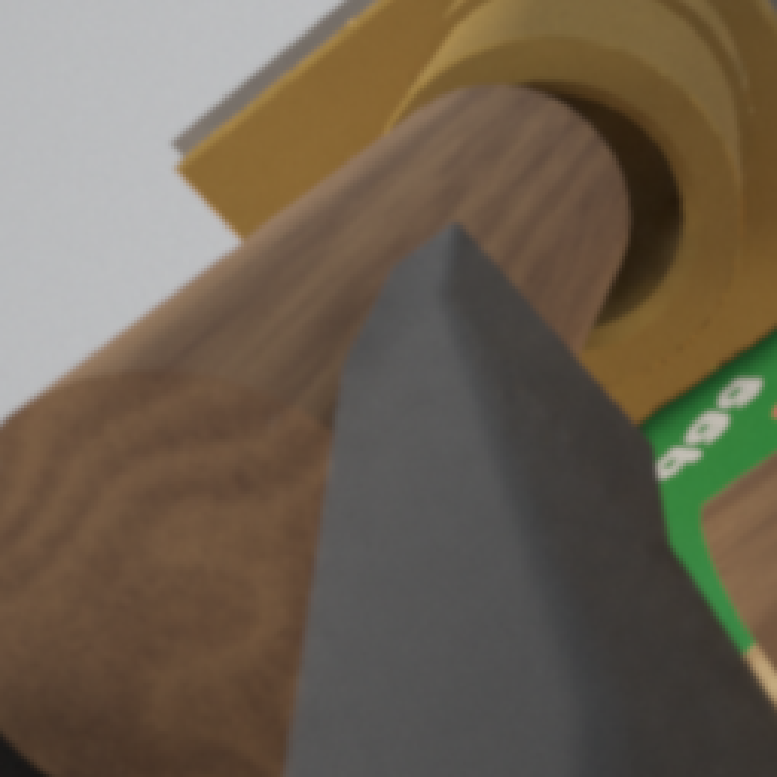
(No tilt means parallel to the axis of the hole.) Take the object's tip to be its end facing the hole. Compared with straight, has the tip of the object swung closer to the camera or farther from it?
farther

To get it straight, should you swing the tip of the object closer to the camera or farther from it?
closer

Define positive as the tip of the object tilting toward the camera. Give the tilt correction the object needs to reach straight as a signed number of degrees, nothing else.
3

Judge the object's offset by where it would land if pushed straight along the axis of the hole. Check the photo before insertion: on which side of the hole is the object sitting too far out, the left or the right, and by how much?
The left, 6.5 mm

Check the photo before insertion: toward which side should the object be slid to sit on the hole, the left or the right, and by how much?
The right, 6.5 mm

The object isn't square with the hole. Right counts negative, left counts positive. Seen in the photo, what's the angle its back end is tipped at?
5°
